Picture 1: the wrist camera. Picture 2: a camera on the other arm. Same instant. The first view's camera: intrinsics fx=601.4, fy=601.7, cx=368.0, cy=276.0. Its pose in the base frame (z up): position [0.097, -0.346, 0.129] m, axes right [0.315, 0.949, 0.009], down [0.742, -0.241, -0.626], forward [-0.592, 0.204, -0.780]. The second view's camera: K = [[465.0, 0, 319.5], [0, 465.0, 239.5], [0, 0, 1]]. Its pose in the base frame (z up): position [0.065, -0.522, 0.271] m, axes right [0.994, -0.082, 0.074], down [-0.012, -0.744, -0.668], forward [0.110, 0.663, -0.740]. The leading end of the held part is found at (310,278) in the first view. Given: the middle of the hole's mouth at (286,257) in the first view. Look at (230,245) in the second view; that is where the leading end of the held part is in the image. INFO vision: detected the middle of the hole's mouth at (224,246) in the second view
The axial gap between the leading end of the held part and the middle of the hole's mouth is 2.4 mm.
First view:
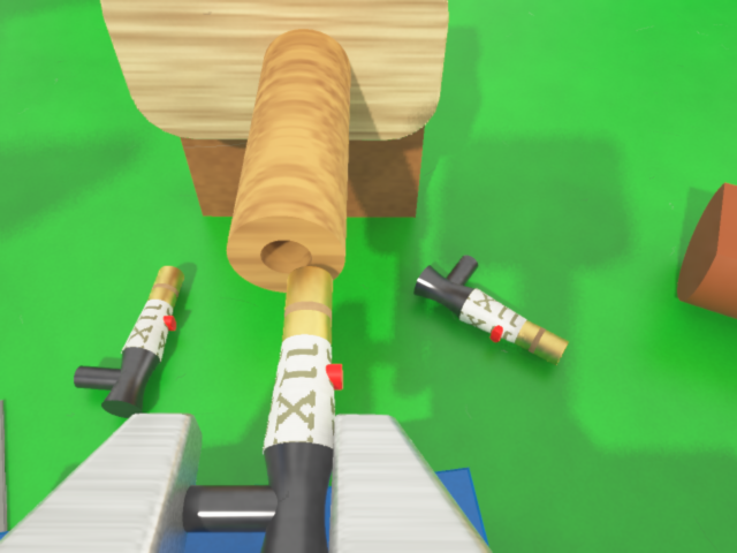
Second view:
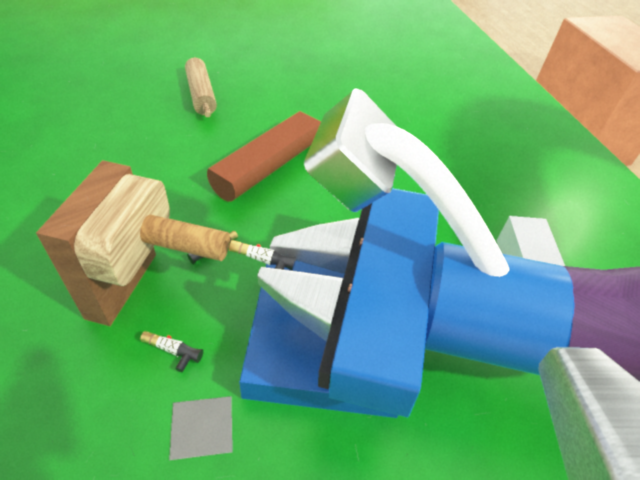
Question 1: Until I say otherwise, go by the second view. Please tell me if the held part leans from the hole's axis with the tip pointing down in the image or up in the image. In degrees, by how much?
Up, 3°
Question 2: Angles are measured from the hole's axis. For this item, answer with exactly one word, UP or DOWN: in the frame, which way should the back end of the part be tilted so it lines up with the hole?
UP
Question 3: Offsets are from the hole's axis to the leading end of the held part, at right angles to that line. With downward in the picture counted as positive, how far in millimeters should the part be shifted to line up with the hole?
+1.5 mm
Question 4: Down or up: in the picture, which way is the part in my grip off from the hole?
up
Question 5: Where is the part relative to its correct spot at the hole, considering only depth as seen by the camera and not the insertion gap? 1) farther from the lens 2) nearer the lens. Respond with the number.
1
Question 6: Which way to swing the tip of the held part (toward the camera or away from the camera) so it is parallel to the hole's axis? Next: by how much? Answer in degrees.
Away, 4°
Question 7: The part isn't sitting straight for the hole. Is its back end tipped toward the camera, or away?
Away
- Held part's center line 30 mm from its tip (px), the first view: (298,488)
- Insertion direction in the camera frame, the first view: [0.00, -0.78, 0.63]
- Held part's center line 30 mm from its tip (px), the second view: (278,259)
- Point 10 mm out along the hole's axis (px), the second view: (240,250)
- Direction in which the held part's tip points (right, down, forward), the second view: [-0.96, -0.28, 0.03]
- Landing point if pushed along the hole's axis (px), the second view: (226,244)
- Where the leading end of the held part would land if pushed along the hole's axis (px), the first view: (311,265)
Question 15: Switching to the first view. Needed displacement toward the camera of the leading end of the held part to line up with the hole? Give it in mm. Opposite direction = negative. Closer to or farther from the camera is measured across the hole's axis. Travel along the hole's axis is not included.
1.5
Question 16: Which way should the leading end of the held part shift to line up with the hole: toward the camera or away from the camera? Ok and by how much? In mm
Toward, 1.5 mm
